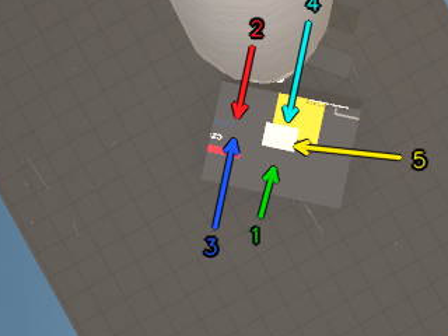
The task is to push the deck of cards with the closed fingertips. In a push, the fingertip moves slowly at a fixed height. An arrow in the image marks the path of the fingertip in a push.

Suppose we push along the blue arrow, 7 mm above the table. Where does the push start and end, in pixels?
From (215, 227) to (233, 140)

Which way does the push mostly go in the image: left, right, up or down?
up

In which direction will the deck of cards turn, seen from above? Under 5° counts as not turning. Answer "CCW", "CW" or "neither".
CW
